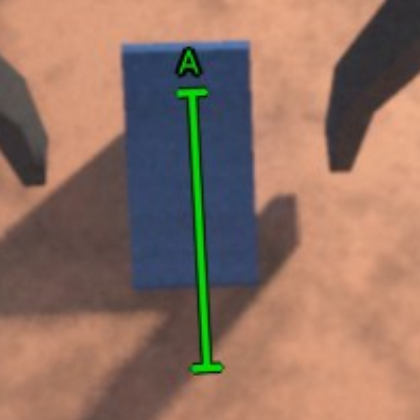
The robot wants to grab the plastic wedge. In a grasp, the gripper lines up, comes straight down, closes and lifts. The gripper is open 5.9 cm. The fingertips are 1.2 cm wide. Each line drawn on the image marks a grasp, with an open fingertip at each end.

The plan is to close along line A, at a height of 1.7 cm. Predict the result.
A finger hits the plastic wedge on the way in.
